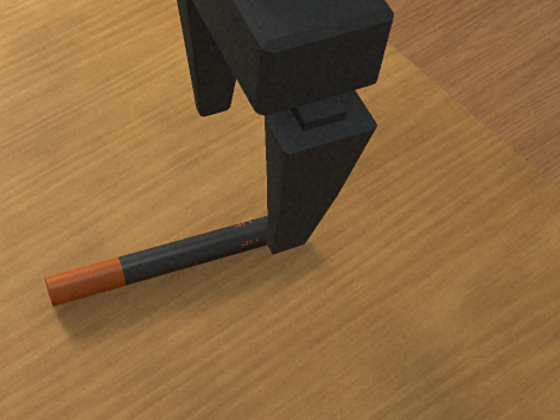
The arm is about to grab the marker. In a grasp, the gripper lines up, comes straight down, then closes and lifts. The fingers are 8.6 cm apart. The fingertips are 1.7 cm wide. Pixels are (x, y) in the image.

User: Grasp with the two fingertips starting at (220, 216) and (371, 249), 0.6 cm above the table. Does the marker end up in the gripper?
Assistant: No.
